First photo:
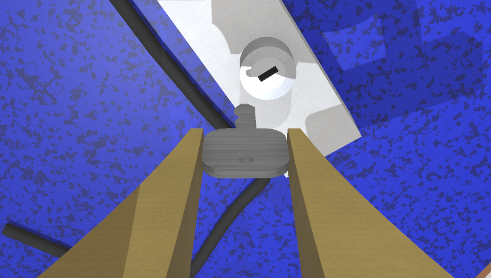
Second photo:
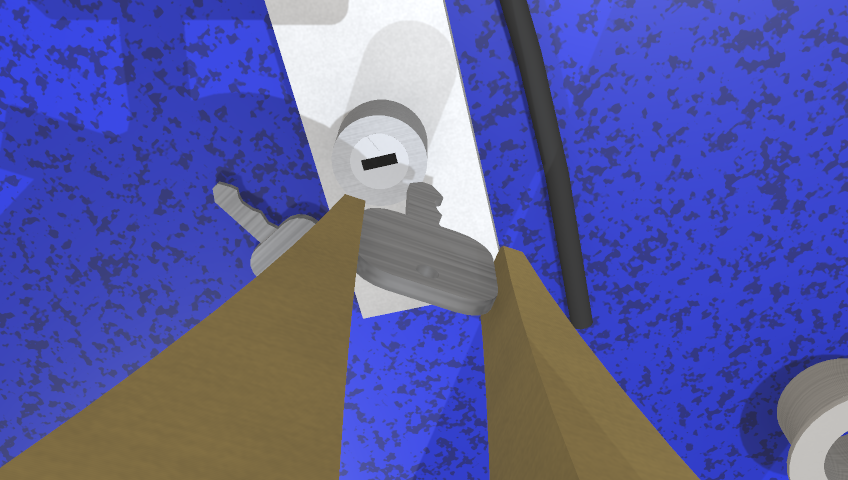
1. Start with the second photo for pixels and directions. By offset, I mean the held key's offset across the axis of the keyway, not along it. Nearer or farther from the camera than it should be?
nearer

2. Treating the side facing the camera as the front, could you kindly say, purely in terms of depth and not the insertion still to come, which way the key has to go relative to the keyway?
Toward the back

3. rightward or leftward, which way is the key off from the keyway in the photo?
rightward

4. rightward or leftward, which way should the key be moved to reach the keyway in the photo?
leftward

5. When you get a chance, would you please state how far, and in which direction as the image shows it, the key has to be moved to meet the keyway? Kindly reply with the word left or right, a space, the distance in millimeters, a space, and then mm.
left 10 mm

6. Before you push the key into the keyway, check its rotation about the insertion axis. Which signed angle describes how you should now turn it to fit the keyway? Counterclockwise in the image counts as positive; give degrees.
+33°
